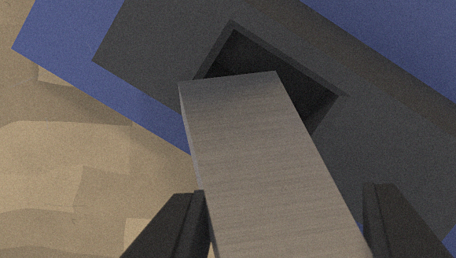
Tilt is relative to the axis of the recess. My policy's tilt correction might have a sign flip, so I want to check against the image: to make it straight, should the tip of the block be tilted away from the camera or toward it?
The tip should be tilted away from the camera.
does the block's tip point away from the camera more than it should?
no
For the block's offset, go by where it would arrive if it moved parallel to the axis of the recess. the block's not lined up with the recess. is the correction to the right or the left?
to the right
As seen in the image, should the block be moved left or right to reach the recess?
Right
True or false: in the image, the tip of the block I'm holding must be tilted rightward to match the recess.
True
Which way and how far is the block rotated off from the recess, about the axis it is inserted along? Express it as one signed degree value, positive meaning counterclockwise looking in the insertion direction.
+36°
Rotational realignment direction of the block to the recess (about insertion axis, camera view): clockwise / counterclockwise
clockwise
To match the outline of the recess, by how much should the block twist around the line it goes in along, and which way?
Clockwise, 36°.
